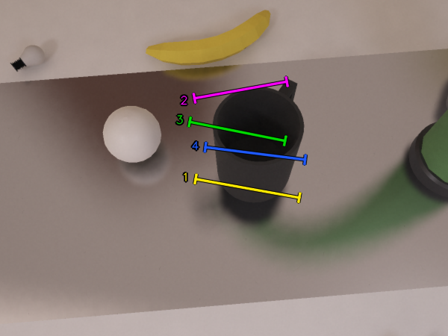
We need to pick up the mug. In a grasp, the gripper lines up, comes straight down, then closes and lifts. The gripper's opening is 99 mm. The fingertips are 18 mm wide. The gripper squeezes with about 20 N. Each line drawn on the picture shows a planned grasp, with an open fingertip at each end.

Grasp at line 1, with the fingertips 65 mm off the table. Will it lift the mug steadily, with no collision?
No
